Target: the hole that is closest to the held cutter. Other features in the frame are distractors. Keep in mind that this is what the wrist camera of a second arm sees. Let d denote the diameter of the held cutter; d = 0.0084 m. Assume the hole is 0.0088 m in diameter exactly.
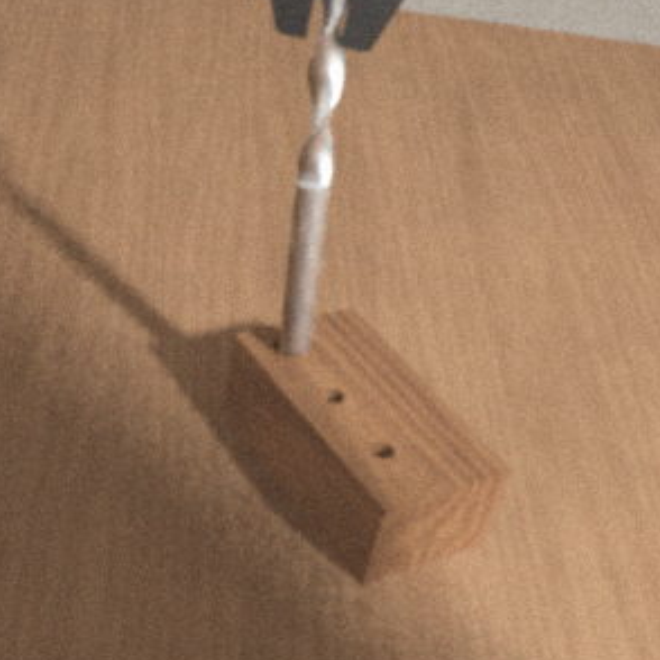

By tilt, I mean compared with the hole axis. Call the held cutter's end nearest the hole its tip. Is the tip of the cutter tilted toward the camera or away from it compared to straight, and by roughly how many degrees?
Toward the camera, 8°
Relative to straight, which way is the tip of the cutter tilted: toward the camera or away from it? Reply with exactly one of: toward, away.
toward
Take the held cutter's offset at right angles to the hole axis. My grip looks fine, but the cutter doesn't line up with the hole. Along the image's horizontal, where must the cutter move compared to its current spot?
To the left of it.
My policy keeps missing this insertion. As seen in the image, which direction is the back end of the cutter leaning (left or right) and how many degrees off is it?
Left, 5 degrees
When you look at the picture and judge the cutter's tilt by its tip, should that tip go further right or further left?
The tip should go further left.
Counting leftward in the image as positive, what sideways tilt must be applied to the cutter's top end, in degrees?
-5°
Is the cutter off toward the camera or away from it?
toward
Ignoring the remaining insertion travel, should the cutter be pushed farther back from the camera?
Yes.
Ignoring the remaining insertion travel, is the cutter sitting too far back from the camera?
No.
